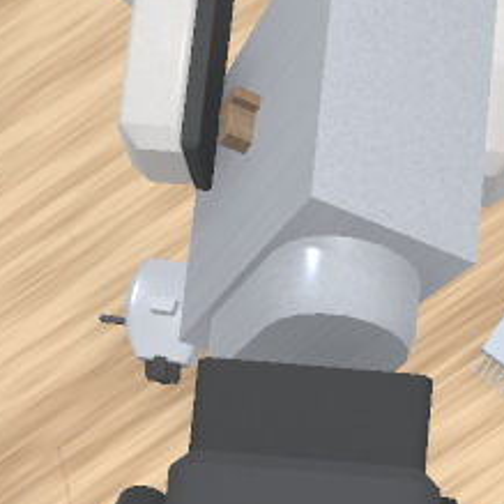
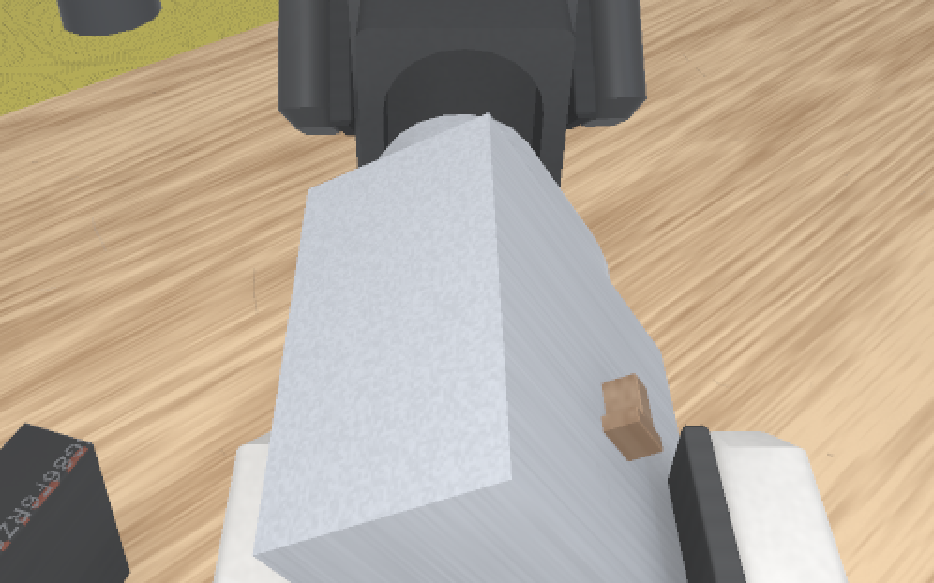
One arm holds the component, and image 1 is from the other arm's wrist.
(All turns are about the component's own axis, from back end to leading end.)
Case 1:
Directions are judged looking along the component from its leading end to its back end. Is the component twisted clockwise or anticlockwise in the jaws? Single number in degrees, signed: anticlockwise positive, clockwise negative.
-30

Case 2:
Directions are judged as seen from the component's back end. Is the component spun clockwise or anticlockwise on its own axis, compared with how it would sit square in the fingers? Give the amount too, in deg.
anticlockwise, 30 degrees
